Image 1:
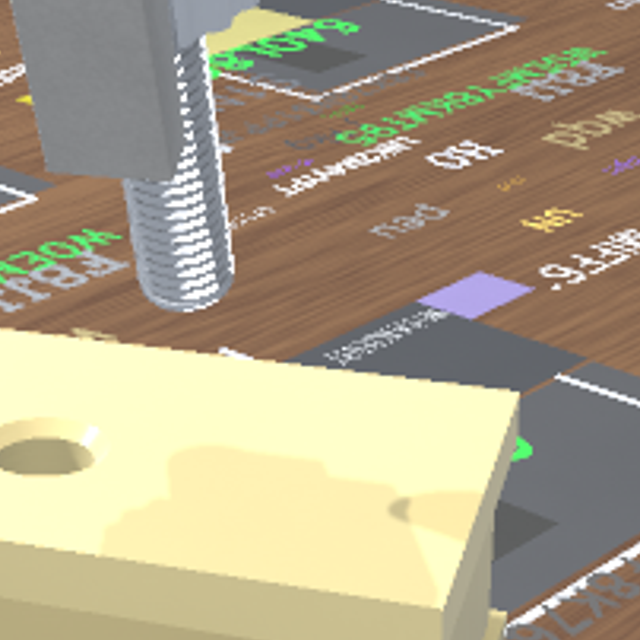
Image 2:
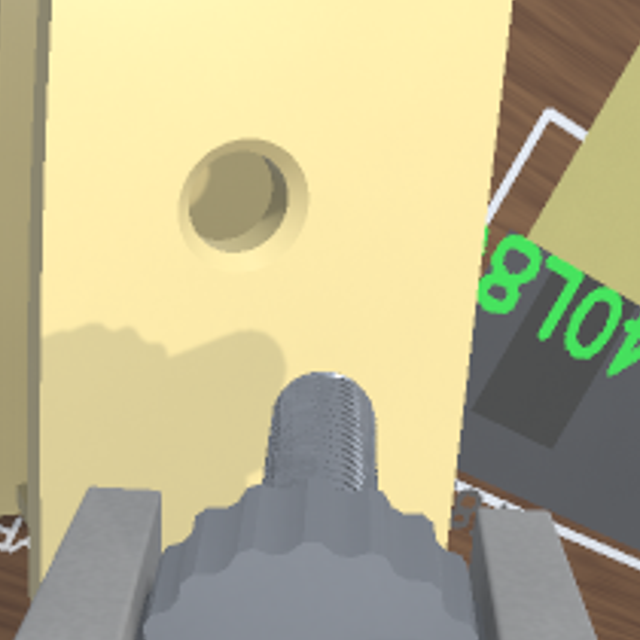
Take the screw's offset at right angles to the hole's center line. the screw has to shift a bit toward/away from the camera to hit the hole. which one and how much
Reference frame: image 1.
away, 3.4 mm
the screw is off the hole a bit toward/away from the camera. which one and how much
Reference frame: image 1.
toward, 3.4 mm
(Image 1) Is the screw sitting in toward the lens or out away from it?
in
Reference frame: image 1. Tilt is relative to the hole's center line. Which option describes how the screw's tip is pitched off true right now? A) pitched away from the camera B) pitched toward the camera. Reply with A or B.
A
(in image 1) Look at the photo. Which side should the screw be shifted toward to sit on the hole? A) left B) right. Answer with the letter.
A
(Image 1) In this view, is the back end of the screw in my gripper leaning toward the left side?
Yes
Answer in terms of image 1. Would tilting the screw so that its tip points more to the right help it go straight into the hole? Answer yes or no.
no
